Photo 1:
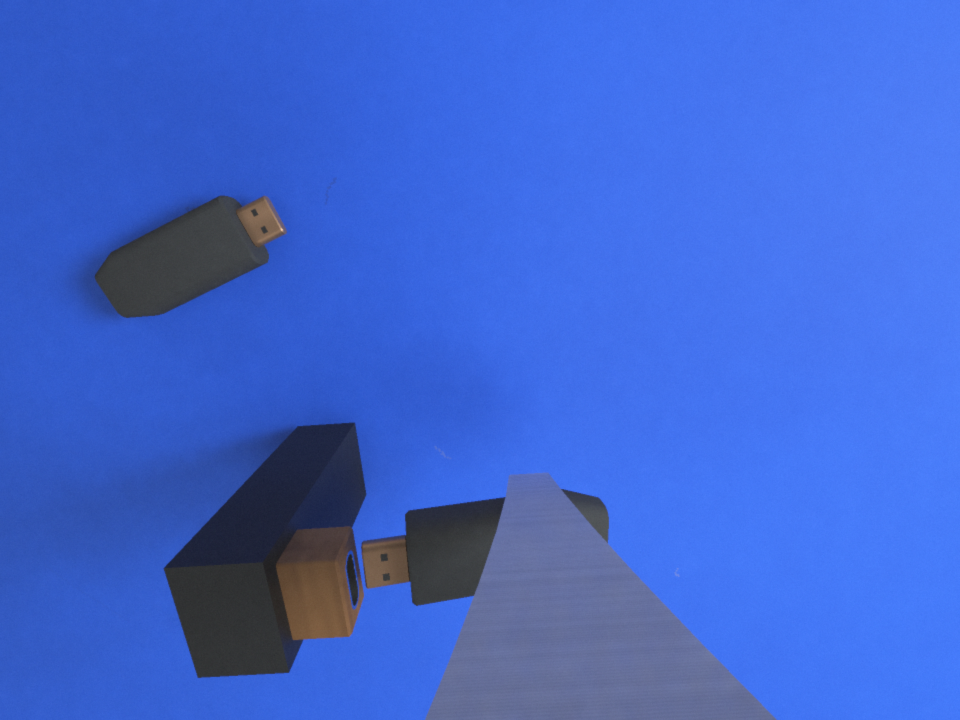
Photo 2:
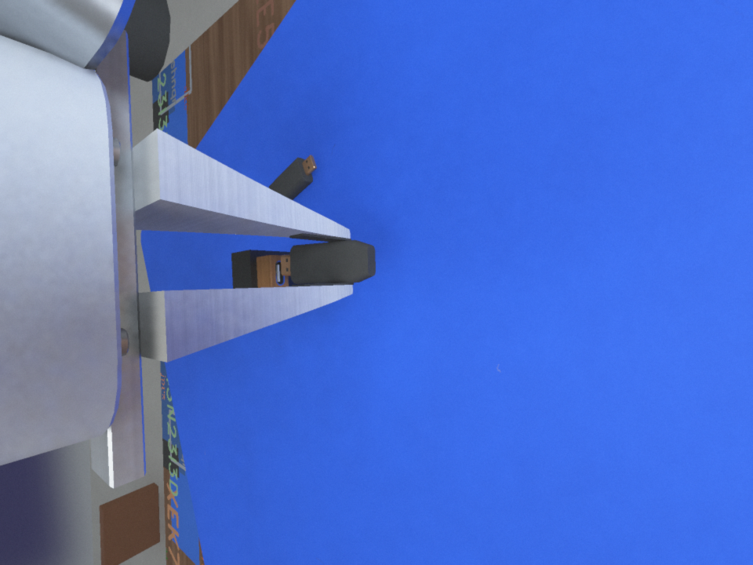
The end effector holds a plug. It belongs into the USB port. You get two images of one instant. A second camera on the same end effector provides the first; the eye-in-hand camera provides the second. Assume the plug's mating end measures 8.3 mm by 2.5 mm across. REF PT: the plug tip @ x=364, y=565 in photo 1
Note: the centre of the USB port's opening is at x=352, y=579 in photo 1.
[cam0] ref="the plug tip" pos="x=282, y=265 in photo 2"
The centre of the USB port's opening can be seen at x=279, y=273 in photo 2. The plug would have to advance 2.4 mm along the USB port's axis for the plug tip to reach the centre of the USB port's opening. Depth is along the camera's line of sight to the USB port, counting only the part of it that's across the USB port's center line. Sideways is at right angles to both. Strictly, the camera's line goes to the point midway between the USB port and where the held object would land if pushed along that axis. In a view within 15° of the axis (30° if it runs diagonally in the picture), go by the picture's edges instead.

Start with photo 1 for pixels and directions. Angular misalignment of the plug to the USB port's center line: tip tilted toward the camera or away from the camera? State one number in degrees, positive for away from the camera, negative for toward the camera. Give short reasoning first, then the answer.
If it were straight, the plug would be seen about 74° from end-on
It's seen about 84° from end-on
Its rear end leans 84 - 74 = 10° away from the camera, so its tip points toward the camera
Final answer: -10
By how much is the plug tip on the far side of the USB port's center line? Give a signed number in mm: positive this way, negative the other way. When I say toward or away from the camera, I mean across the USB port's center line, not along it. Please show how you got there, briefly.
Photo 1: tip at x=364, y=565, USB port at x=352, y=579
Photo 2: tip at x=282, y=265, USB port at x=279, y=273
Let g be the gap along the axis, d the offset away from photo 1's camera, and s the offset downward in photo 1
s ≈ -2.0 mm
In photo 1 it looks 1.6 mm out along the axis: 0.96 g + 0.29 d = 1.6
In photo 2 it looks -2.9 mm across the axis (down is positive): 0.71 d + 0.71 s = -2.9
Solving: g = 2.3 mm, d = -2.1 mm
Final answer: -2.1
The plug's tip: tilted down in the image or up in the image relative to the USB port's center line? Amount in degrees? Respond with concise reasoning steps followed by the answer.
Tip at x=364, y=565
30 mm back along its center line: x=546, y=536
If it were straight, that would be at x=554, y=554
The difference has a component of 18.6 px up in the image
At about 6.67 px/mm, that's 18.6 / 6.67 = 2.8 mm
Its rear end leans asin(2.8 / 30) = 5° that way, so its tip points down in the image
Final answer: 5° down
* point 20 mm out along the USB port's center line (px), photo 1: x=476, y=572
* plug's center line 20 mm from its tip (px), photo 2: x=324, y=263
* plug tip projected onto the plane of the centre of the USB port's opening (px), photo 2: x=279, y=265
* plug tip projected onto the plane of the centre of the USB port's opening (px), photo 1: x=349, y=566
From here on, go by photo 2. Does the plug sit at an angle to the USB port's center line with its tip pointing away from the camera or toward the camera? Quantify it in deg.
10° toward
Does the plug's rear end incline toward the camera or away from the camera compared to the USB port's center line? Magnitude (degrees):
10° away
